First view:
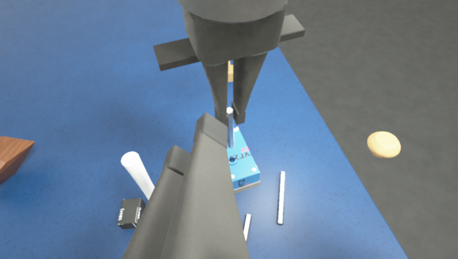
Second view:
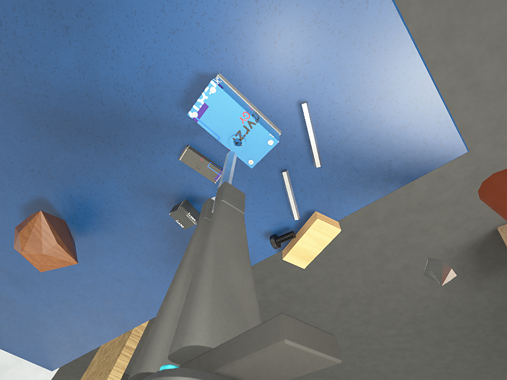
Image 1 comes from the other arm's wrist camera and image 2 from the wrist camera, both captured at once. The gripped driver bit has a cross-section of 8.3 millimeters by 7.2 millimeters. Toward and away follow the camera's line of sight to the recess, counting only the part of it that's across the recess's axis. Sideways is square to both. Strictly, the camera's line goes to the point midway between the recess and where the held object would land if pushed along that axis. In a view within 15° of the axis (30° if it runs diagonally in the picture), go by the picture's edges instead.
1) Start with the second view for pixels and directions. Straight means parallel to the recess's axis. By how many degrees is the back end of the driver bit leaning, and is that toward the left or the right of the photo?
6°, toward the right.

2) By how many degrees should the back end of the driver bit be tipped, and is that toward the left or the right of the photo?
6°, toward the left.

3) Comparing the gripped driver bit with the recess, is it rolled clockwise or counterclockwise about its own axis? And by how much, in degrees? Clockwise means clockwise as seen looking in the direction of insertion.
Can't tell exactly from this view: somewhere between 23° clockwise and 5° counterclockwise. I'd look again from closer, or from another side.

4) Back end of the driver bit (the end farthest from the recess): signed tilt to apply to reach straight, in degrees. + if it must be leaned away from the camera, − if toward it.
-4°

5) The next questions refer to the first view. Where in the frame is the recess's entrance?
x=231, y=159

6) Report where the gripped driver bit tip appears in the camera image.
x=231, y=145

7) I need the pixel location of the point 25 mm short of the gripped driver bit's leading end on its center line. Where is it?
x=230, y=134

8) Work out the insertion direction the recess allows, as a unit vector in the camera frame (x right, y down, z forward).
[0.04, 0.64, 0.77]

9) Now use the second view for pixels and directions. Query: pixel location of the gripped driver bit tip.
x=231, y=154

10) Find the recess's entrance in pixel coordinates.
x=237, y=142

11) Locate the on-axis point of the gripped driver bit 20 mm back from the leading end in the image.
x=228, y=168

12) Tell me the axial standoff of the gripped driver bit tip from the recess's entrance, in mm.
29

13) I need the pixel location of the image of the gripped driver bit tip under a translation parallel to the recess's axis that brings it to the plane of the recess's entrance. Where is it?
x=237, y=142

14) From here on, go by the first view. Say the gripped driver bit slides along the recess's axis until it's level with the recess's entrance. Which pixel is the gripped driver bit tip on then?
x=232, y=159
